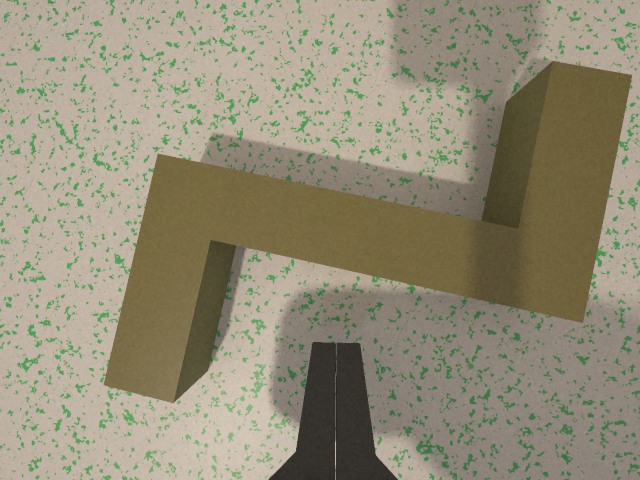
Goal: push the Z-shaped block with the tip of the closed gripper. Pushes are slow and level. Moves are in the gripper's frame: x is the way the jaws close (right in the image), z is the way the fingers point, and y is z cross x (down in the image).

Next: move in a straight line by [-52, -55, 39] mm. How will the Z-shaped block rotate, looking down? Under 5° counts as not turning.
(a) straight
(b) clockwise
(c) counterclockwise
b

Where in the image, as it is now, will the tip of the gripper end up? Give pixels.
[203, 177]

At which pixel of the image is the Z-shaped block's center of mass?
[357, 236]

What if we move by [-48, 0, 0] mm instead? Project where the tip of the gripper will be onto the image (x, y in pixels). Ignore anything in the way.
[209, 354]
